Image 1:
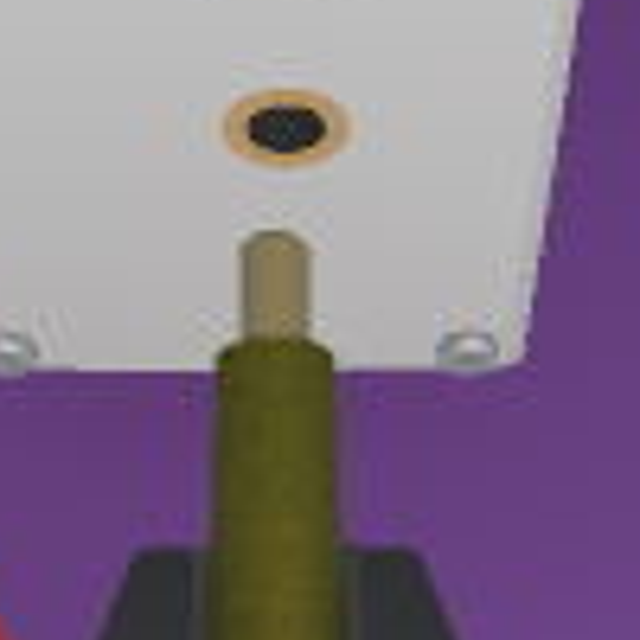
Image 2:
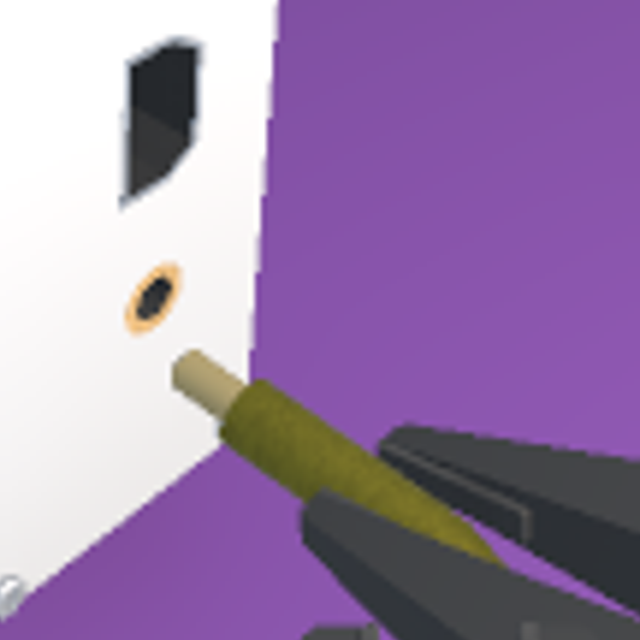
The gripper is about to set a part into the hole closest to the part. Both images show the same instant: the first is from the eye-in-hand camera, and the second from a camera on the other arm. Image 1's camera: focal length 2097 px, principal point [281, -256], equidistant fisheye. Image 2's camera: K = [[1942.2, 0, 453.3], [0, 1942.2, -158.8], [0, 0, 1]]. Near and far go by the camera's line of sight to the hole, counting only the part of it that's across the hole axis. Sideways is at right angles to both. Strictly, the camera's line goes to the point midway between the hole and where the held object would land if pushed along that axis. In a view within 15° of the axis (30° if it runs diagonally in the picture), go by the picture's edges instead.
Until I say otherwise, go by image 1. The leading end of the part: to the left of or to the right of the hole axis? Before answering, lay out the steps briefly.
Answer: Tip at [274, 242], hole at [285, 128]
Gap along the axis ≈ 6.1 mm
Pushed straight in, it lands at [274, 180]
Its miss has a component of 11.9 px to the left
Scale that way ≈ 12.78 px/mm
Offset = 11.9 / 12.78 = 0.9 mm
Final answer: left
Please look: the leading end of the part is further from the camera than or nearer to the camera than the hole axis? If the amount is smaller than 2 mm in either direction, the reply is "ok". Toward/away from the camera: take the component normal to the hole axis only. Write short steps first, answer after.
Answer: Image 1: tip at [274, 242], hole at [285, 128]
Image 2: tip at [181, 365], hole at [153, 298]
Let g be the gap along the axis, d the offset away from image 1's camera, and s the offset to the right in image 1
s ≈ -0.9 mm
In image 1 it looks 8.9 mm out along the axis: 0.78 g + 0.62 d = 8.9
In image 2 it looks 5.0 mm across the axis (down is positive): 0.65 d - 0.76 s = 5.0
Solving: g = 6.1 mm, d = 6.6 mm
Final answer: further
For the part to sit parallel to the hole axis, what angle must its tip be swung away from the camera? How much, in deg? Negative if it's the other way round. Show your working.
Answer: Tip at [274, 242]
30 mm back along its center line: [276, 597]
If it were straight, that would be at [277, 589]
The difference has a component of 8.5 px further from the camera
At about 6.07 px/mm, that's 8.5 / 6.07 = 1.4 mm
Its back end leans asin(1.4 / 30) = 3° that way, so its tip points nearer to the camera
Final answer: 3
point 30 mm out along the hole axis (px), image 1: [289, 468]
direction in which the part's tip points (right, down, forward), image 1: [-0.01, -0.69, 0.72]
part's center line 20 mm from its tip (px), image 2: [299, 451]
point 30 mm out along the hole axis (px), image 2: [334, 416]
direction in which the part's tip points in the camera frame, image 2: [-0.79, -0.39, 0.48]
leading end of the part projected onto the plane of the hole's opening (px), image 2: [146, 342]
